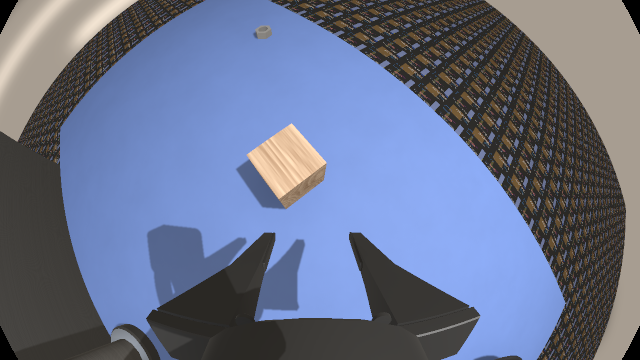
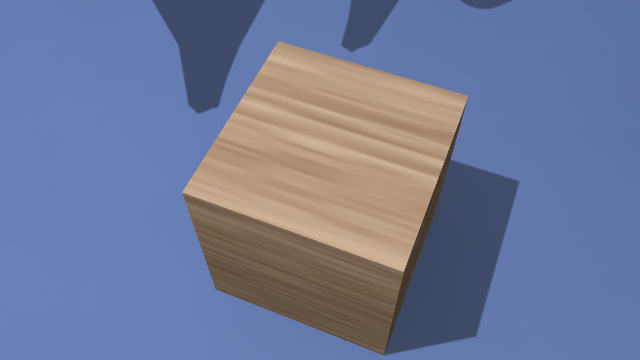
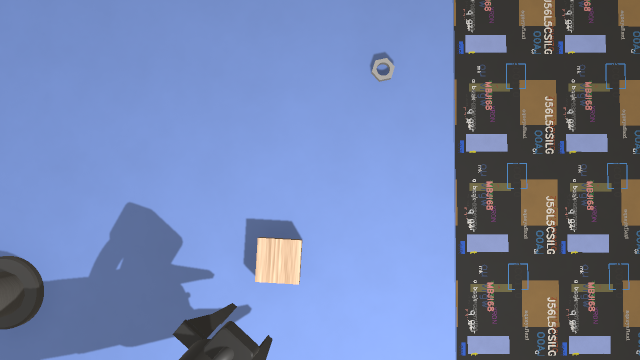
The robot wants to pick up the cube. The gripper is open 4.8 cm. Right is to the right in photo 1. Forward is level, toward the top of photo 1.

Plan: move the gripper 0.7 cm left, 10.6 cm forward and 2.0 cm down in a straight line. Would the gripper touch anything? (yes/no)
no
